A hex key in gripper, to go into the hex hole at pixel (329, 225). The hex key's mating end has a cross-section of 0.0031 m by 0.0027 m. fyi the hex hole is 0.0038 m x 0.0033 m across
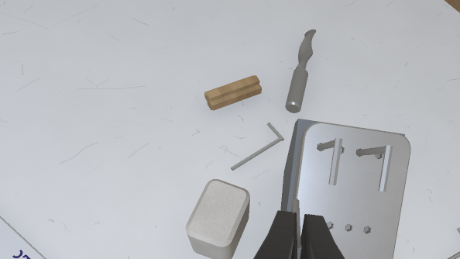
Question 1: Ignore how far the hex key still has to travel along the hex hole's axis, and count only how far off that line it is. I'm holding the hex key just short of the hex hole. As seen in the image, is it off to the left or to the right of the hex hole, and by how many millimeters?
To the left, 20 mm
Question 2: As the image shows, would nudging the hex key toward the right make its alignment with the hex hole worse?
No
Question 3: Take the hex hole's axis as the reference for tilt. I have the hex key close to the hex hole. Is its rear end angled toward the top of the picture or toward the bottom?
Bottom
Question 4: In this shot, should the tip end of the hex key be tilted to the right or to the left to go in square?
It should be tilted to the left.
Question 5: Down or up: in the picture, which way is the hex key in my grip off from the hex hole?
up
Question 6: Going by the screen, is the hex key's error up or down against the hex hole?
The error is up on the screen.
